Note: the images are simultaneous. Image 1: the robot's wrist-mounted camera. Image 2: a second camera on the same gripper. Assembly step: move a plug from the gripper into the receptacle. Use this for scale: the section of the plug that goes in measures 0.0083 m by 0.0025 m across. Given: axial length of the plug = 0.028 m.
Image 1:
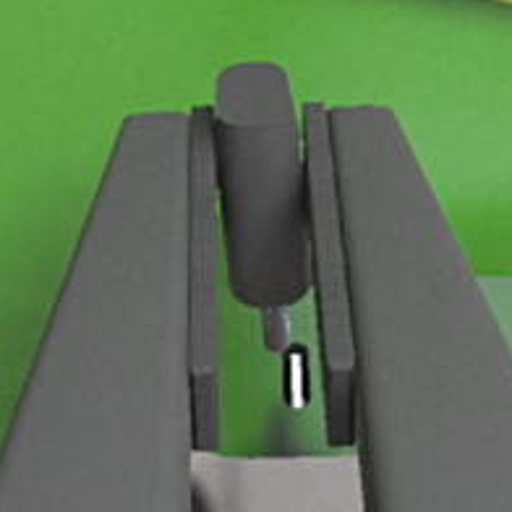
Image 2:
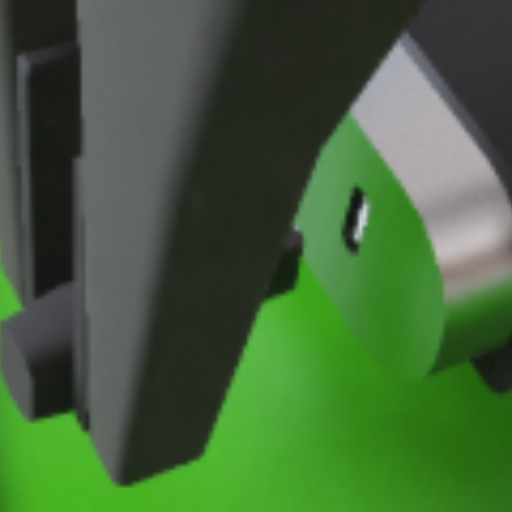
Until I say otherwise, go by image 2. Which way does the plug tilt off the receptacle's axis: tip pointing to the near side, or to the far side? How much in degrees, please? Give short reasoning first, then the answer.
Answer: If it were straight, the plug would be seen about 67° from end-on
It's seen about 67° from end-on
Its rear end leans 67 - 67 = 0°
Final answer: 0°
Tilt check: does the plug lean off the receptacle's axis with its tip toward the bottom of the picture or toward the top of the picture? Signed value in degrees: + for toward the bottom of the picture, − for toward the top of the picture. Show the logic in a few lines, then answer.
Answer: Tip at (294, 257)
20 mm back along its center line: (95, 339)
If it were straight, that would be at (92, 330)
The difference has a component of 9.5 px toward the bottom of the picture
At about 11.65 px/mm, that's 9.5 / 11.65 = 0.8 mm
Its rear end leans asin(0.8 / 20) = 2° that way, so its tip points toward the top of the picture
Final answer: -2
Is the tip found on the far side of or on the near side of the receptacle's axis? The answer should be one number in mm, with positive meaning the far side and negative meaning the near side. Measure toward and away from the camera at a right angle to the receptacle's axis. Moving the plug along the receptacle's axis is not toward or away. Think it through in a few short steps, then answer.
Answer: Image 2: tip at (294, 257), receptacle at (355, 221)
Image 1: tip at (275, 323), receptacle at (296, 374)
Let g be the gap along the axis, d the offset away from image 2's camera, and s the offset downward in image 2
s ≈ 1.2 mm
In image 2 it looks 6.2 mm out along the axis: 0.91 g + 0.42 d = 6.2
In image 1 it looks -1.8 mm across the axis (right is positive): 0.52 d - 0.85 s = -1.8
Solving: g = 7.5 mm, d = -1.5 mm
Final answer: -1.5
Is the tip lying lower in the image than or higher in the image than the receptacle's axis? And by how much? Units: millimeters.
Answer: Lower, 1.2 mm
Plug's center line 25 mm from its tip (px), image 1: (254, 116)
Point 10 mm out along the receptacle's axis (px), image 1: (292, 298)
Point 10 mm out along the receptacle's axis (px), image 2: (259, 255)
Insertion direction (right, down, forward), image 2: [0.90, -0.32, 0.31]
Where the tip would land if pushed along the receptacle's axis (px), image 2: (366, 230)
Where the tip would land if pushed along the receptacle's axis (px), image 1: (278, 380)
